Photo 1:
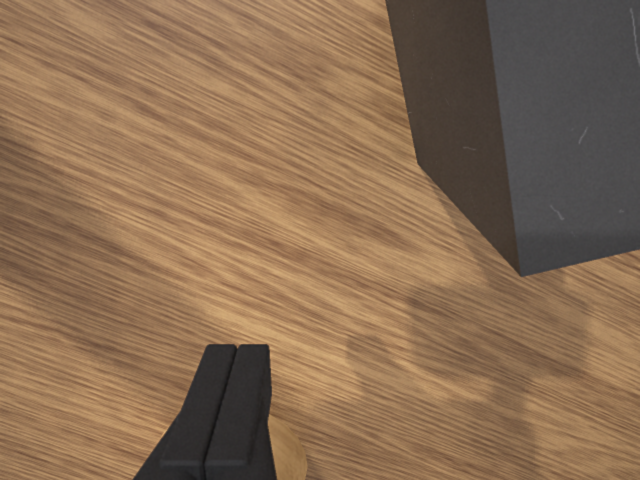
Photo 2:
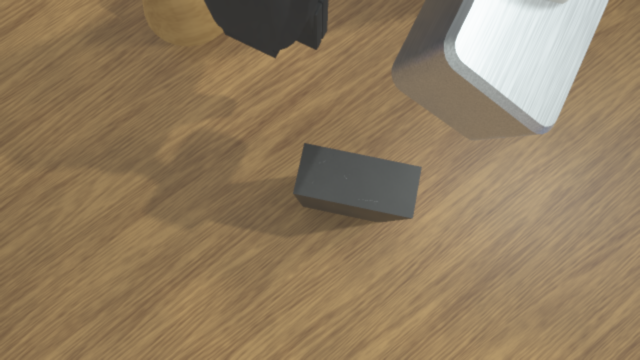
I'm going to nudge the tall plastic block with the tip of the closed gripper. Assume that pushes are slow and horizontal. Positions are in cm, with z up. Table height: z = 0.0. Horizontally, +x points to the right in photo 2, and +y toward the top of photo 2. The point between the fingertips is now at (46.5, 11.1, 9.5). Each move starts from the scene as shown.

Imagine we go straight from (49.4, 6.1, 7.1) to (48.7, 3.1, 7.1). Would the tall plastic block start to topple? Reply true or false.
true

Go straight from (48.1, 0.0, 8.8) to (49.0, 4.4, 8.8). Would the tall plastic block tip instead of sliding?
Yes.
